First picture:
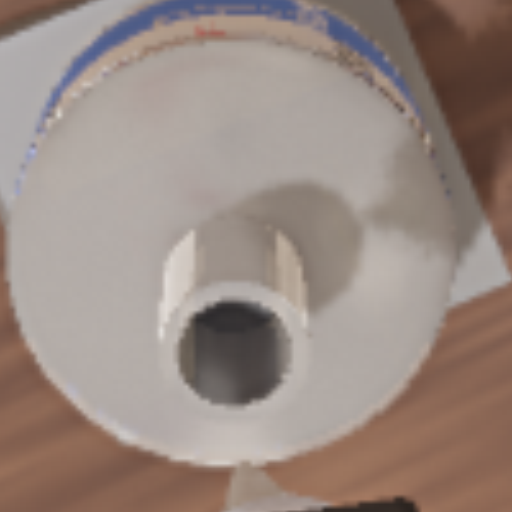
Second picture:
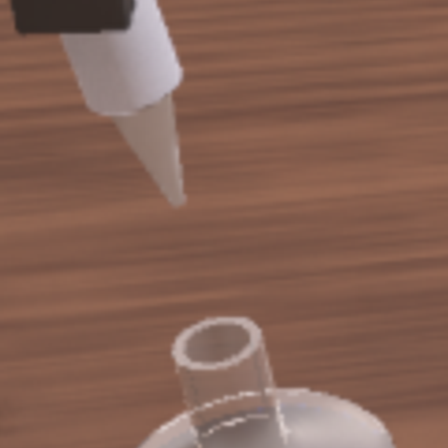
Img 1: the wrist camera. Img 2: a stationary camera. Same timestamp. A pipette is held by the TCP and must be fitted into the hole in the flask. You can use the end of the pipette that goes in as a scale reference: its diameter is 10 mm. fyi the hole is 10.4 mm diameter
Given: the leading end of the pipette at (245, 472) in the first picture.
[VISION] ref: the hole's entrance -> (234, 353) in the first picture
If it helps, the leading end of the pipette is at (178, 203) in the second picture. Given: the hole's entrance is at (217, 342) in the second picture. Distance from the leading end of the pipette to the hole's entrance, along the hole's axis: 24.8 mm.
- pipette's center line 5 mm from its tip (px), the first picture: (253, 499)
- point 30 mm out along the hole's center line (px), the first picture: (236, 496)
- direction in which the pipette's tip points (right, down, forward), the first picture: [-0.20, -0.24, 0.95]
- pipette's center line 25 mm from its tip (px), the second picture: (121, 54)
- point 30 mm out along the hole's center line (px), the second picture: (174, 174)
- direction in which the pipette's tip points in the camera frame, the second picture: [0.27, 0.83, 0.49]
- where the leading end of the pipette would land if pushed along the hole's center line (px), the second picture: (213, 341)
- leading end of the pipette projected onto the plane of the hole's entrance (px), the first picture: (243, 356)
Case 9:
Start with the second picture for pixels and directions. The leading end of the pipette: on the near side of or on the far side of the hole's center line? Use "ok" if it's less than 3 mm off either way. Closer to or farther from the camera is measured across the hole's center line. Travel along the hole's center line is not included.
ok
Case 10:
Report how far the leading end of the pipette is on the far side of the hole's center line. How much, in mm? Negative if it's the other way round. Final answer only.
+1
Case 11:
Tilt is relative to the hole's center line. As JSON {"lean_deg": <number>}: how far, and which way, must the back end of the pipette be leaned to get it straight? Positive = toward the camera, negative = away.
{"lean_deg": 3}
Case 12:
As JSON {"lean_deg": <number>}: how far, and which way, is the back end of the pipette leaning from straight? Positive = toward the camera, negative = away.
{"lean_deg": -3}
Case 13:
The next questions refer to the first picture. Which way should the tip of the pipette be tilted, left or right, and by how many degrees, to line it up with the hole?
Right, 6 degrees
